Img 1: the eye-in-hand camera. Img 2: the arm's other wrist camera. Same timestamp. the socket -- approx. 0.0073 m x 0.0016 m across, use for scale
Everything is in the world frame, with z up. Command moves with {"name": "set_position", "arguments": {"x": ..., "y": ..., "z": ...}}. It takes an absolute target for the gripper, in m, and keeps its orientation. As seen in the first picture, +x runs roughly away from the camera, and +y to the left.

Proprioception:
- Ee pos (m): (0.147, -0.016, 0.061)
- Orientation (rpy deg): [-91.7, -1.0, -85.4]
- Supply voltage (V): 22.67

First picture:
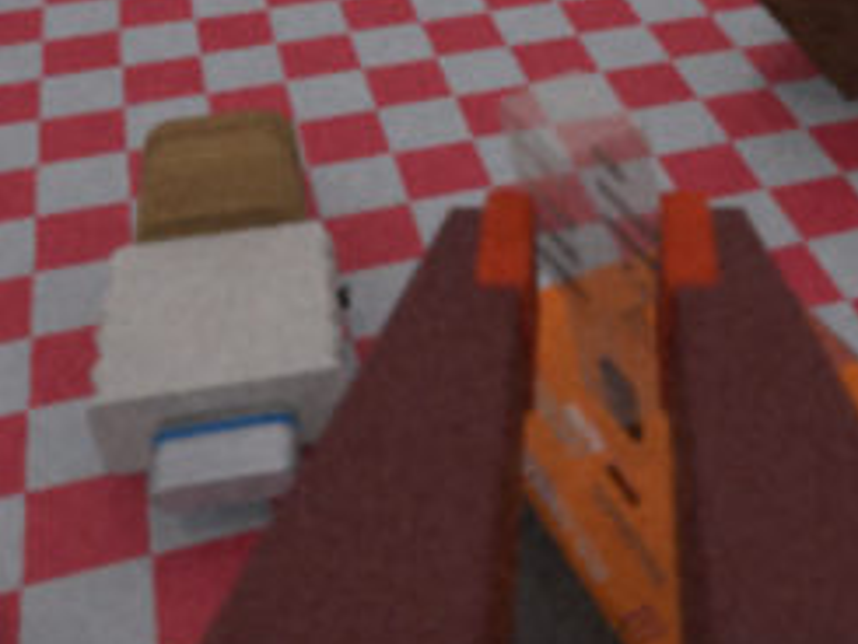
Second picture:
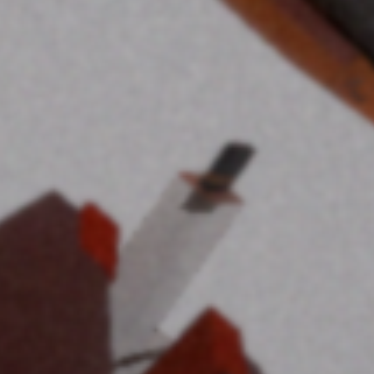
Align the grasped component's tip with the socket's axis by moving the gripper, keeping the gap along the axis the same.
{"name": "set_position", "arguments": {"x": 0.147, "y": -0.016, "z": 0.061}}
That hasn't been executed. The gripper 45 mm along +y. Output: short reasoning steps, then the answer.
Now at (0.147, -0.016, 0.061)
Move by (0.000, 0.045, 0.000)
x: 0.147 + 0.000 = 0.147
y: -0.016 + 0.045 = 0.029
z: 0.061 + 0.000 = 0.061
Answer: {"name": "set_position", "arguments": {"x": 0.147, "y": 0.029, "z": 0.061}}
